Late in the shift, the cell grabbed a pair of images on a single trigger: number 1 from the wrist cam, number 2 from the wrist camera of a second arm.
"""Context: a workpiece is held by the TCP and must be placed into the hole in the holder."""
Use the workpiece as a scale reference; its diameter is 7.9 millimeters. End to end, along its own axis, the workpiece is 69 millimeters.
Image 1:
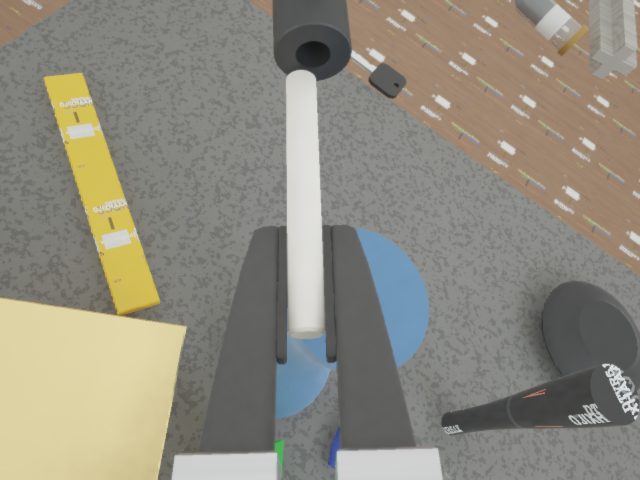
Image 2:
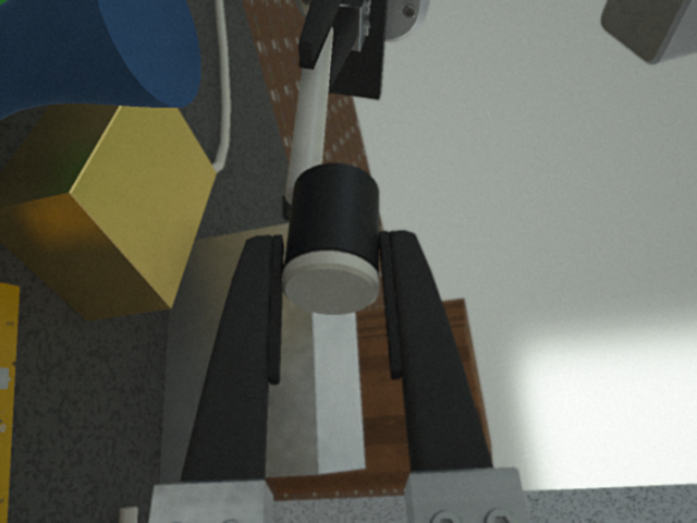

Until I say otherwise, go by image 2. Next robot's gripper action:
Move the workpiece 8 mm right and 4 mm towards the camera. Then slide it straight in.
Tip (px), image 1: [301, 78]
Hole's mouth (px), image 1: [313, 54]
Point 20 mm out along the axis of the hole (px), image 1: [317, 118]
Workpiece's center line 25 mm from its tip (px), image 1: [302, 157]
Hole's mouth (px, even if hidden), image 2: [336, 191]
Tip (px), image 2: [301, 199]
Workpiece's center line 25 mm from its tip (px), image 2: [309, 127]
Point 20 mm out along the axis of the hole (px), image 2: [340, 131]
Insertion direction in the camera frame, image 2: [-0.04, 0.83, -0.56]
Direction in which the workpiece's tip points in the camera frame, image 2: [-0.03, 0.81, -0.58]
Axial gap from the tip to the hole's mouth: 0 mm
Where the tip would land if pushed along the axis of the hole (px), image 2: [301, 199]
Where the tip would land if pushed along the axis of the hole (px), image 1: [301, 78]
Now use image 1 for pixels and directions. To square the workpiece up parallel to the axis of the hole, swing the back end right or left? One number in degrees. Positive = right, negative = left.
1
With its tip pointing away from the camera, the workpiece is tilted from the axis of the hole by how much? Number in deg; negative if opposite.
0
